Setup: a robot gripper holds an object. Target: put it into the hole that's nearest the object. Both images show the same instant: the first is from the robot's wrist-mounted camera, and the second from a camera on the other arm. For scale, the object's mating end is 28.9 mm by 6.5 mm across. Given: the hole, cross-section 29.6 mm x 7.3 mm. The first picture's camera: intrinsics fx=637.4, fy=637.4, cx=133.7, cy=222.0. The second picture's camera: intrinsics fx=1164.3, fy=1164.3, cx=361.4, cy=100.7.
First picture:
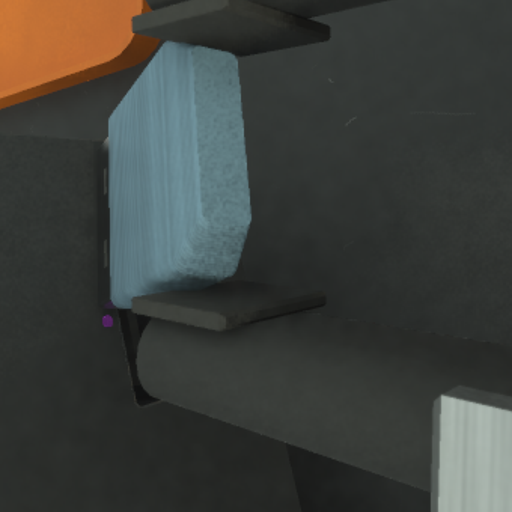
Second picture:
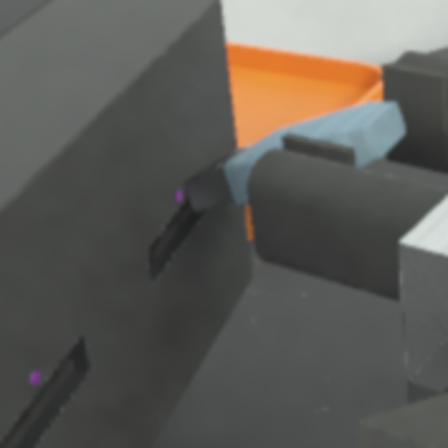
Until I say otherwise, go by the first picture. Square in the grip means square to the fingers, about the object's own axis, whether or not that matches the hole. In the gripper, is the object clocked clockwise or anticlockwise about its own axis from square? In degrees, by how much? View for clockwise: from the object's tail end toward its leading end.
7.4° clockwise
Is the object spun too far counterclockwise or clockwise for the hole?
Clockwise
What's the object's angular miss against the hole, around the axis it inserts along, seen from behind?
14.1 degrees clockwise
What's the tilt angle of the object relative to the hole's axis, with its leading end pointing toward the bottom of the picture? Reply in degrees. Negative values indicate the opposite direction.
7.1
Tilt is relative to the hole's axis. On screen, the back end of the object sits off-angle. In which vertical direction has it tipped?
Up
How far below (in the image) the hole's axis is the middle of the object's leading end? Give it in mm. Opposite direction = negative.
-15.7
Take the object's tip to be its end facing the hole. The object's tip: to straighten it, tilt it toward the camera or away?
Toward, by 18.3°.
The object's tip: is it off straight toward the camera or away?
Away, by 18.3°.
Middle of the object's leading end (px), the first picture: [114, 226]
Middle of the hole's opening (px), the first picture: [134, 316]
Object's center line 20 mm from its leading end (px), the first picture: [161, 185]
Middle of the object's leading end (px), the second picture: [216, 178]
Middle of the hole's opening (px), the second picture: [181, 225]
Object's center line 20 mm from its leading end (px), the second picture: [305, 153]
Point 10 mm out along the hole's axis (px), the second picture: [230, 229]
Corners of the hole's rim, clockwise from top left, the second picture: [207, 171], [211, 203], [152, 284], [146, 250]
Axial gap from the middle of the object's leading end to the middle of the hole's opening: 1.4 mm
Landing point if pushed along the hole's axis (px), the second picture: [209, 178]
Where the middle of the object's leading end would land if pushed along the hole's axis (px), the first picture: [109, 228]
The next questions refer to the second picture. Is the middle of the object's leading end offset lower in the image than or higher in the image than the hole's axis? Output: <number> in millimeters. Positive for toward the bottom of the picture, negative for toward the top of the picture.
-9.7
